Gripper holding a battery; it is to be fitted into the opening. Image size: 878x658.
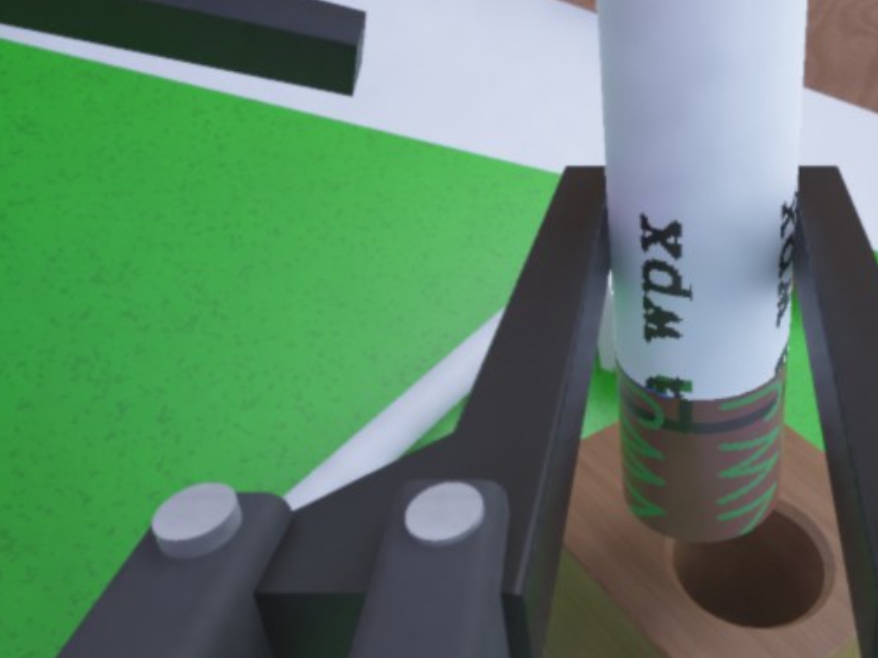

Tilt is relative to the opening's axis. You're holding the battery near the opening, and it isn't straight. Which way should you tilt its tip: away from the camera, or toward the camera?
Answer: toward
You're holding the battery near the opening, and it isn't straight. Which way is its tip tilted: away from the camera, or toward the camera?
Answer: away
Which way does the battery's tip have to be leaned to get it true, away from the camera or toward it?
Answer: Toward
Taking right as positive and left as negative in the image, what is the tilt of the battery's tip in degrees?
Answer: 7.3°
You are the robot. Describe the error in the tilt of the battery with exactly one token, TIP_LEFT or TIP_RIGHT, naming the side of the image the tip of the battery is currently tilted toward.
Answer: TIP_RIGHT
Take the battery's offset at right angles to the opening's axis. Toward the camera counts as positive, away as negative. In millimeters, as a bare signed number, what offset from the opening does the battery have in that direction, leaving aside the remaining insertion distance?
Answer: 2
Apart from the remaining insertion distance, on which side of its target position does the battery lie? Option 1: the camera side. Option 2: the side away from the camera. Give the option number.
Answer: 1
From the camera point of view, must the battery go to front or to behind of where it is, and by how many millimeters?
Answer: To behind, 2 mm
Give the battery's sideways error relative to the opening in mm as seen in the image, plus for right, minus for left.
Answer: -8 mm
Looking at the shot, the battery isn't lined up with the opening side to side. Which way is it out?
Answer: Left
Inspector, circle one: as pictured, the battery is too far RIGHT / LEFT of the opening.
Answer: Left
